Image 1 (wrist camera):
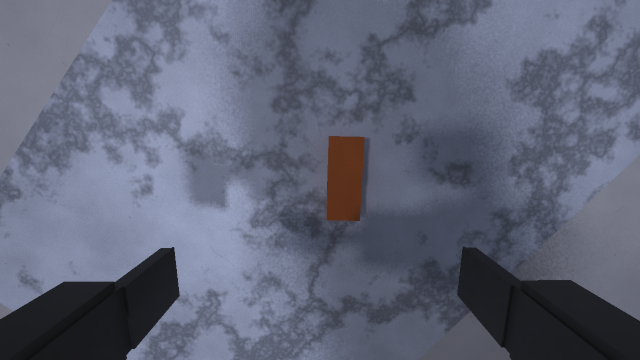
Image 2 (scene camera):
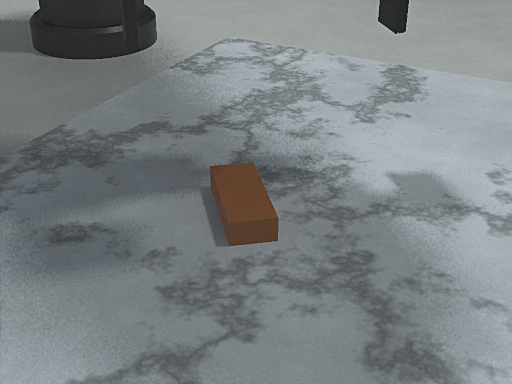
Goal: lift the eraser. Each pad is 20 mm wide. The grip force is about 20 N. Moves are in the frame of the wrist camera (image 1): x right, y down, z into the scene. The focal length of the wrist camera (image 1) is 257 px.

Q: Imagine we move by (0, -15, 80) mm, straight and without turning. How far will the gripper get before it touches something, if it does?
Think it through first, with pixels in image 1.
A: Path of the gripper's tip: (318, 271) to (318, 208)
Height above the table: 71 mm to -10 mm
After 71 mm, a finger hits the table at (402, 198).
Answer: About 71 mm
